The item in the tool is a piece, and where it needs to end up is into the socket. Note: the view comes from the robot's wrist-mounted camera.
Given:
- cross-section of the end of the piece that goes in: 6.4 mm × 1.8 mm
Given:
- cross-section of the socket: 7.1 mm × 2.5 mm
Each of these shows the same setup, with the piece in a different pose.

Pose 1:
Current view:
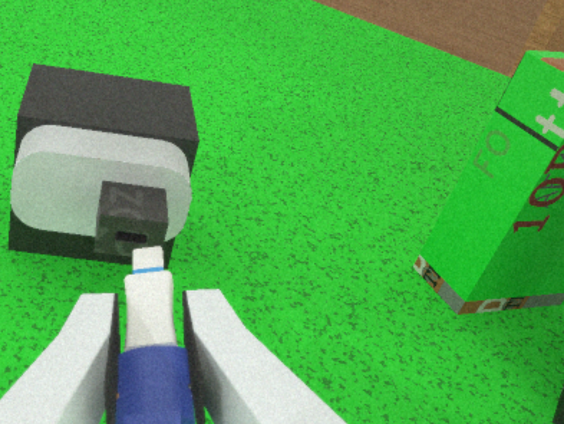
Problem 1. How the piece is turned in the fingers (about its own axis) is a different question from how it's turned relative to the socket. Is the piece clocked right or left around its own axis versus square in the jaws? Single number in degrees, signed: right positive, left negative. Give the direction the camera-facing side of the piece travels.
-6

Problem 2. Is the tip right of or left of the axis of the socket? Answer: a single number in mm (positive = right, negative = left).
3.6

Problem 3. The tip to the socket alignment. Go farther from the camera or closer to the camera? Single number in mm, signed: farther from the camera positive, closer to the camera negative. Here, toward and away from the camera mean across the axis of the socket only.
0.2

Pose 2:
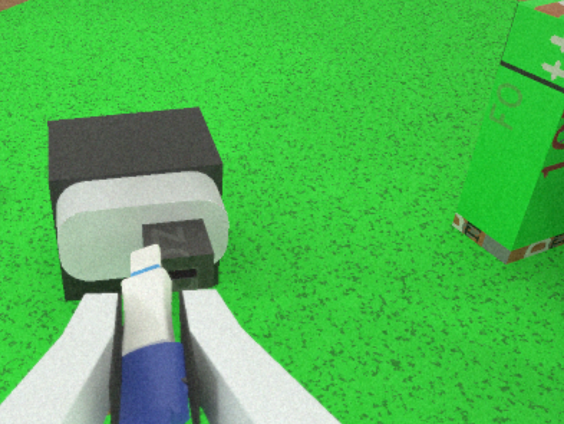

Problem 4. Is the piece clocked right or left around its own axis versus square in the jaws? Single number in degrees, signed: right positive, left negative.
-21

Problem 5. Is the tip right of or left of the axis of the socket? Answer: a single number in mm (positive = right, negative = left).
-6.8

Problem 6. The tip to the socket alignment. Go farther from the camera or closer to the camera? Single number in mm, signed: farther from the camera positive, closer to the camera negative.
13.4
